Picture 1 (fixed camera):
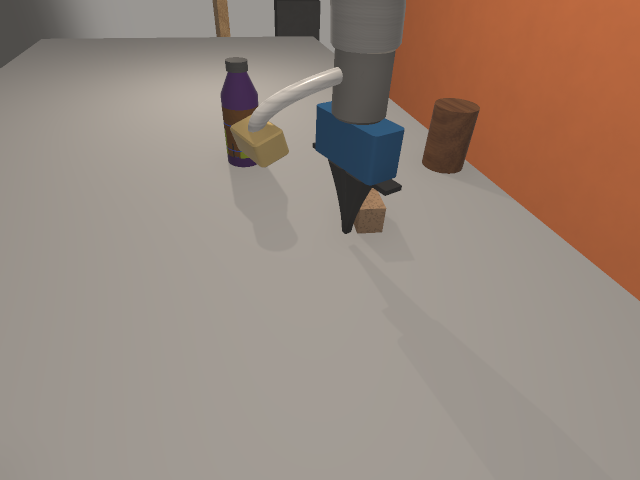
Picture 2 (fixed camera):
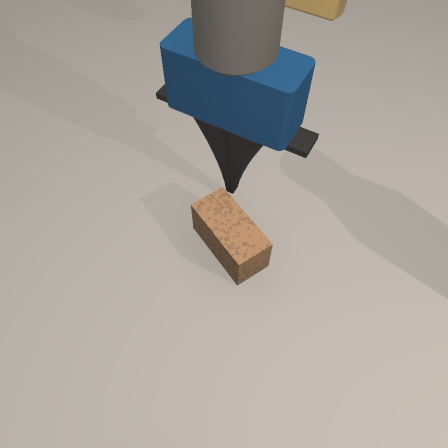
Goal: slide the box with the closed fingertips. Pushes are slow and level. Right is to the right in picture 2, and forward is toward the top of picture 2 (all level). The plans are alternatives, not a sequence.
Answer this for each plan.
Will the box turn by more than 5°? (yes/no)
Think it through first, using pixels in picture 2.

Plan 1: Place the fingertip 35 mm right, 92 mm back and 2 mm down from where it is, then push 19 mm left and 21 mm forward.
Center of mass: [230, 235]
Path: [278, 285] to [252, 261]
Looking along the push, its line passes 1 mm right of the center of mass.
That leaves almost no lever to turn it.
Answer: no

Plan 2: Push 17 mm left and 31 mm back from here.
Center of mass: [230, 235]
Path: [231, 189] to [211, 218]
Looking along the push, its line passes 24 mm right of the center of mass.
Pushing on the right turns it counterclockwise.
Answer: yes

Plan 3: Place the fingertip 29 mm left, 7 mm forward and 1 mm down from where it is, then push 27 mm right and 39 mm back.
Center of mass: [230, 235]
Path: [199, 184] to [229, 220]
Looking along the push, its line passes 11 mm left of the center of mass.
Pushing on the left turns it clockwise.
Answer: yes

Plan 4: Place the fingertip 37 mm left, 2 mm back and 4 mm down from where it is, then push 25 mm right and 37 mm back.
Center of mass: [230, 235]
Path: [190, 193] to [218, 228]
The line of the push goes through the center of mass.
That leaves almost no lever to turn it.
Answer: no

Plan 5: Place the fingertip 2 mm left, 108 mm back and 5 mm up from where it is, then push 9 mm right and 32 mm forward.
Center of mass: [230, 235]
Path: [230, 300] to [241, 262]
Looking along the push, its line passes 15 mm right of the center of mass.
Pushing on the right turns it counterclockwise.
Answer: yes

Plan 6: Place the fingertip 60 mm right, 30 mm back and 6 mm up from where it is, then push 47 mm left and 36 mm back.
Center of mass: [230, 235]
Path: [303, 213] to [249, 250]
Looking along the push, its line passes 19 mm left of the center of mass.
Pushing on the left turns it clockwise.
Answer: yes

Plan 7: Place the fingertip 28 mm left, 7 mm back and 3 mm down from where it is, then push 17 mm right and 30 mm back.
Center of mass: [230, 235]
Path: [200, 197] to [219, 226]
The line of the push goes through the center of mass.
That leaves almost no lever to turn it.
Answer: no

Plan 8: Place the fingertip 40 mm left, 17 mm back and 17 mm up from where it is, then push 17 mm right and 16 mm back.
Center of mass: [230, 235]
Path: [185, 192] to [205, 208]
The line of the push goes through the center of mass.
That leaves almost no lever to turn it.
Answer: no
